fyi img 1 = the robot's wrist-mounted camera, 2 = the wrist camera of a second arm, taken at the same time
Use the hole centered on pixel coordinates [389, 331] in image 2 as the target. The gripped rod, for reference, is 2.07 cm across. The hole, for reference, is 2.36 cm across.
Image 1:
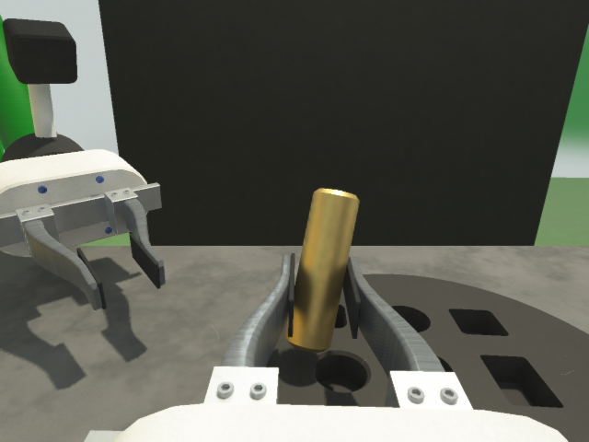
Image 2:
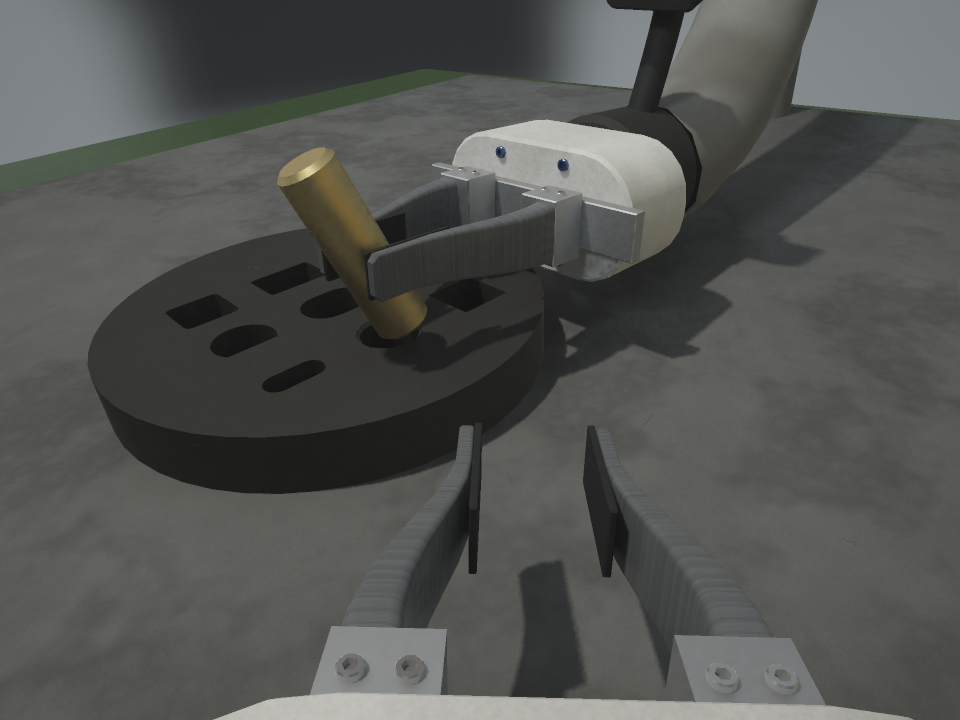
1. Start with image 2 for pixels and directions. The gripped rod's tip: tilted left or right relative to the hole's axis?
right
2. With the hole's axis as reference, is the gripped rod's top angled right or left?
left
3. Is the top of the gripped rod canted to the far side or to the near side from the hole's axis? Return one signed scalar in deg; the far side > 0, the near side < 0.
-3
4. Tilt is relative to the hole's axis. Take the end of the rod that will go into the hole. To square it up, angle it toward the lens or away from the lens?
Toward the lens
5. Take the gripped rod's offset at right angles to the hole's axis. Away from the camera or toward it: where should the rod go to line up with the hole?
Away from it
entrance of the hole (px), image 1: (340, 369)
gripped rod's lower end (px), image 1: (306, 345)
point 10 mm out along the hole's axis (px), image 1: (342, 350)
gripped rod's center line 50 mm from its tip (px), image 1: (328, 234)
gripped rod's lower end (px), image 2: (404, 323)
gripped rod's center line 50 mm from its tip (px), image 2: (333, 212)
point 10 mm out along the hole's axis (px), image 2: (385, 308)
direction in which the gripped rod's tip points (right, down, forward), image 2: [0.39, 0.70, 0.59]
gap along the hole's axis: 10 mm
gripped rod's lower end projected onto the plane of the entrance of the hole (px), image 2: (407, 346)
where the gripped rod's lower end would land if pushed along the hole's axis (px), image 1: (306, 363)
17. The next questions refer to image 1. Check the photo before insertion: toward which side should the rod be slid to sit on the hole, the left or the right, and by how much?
The right, 16 mm
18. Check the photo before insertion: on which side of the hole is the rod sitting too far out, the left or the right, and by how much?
The left, 16 mm
